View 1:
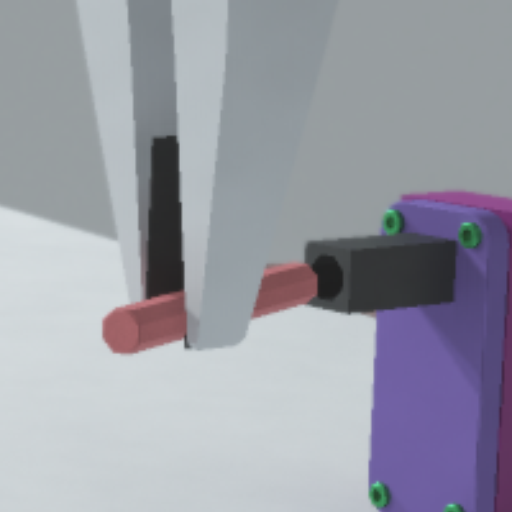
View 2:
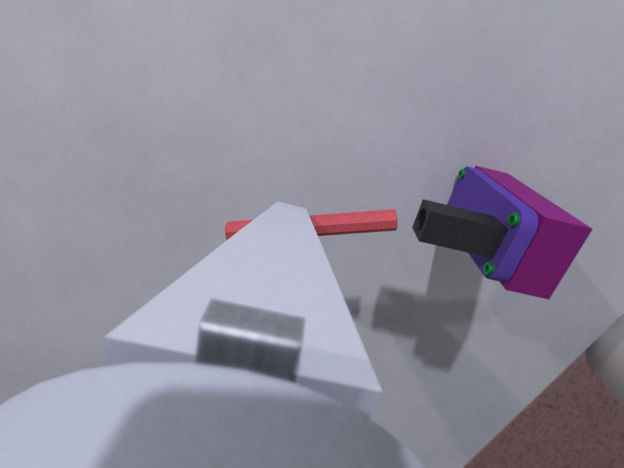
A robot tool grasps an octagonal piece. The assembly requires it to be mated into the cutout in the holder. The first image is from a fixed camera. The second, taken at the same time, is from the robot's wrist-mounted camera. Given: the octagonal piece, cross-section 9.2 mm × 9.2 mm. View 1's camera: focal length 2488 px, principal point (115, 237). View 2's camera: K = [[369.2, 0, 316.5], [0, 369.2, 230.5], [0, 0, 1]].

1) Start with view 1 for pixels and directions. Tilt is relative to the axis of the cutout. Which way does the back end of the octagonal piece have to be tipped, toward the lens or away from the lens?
Away from the lens
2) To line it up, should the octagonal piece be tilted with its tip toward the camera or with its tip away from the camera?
Tilt it 18° with its tip toward the camera.
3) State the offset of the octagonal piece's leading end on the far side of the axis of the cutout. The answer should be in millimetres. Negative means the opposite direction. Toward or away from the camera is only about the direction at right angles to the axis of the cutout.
-2.7
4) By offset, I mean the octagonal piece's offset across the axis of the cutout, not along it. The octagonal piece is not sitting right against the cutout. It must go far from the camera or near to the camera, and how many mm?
Far from the camera, by 2.7 mm.
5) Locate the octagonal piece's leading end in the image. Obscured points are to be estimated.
(300, 282)
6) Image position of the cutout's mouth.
(326, 277)
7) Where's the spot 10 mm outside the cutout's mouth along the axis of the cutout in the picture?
(295, 280)
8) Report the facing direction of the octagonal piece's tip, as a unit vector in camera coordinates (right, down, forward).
[0.52, -0.11, 0.85]
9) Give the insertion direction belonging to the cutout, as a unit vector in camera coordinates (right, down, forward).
[0.77, -0.06, 0.64]
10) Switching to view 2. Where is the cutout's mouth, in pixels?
(420, 219)
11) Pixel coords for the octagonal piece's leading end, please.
(396, 219)
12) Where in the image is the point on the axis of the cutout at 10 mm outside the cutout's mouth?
(400, 214)
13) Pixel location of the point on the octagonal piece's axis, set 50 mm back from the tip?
(288, 227)
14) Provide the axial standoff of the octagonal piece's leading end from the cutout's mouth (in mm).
11.0 mm
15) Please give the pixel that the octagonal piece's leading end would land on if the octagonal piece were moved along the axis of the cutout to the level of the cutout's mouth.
(418, 225)
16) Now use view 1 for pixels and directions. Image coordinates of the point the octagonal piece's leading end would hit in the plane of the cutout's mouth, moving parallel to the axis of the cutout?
(334, 279)
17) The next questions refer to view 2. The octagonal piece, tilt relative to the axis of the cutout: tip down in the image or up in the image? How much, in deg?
up, 17 deg
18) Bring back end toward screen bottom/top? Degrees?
Toward screen top, 17°
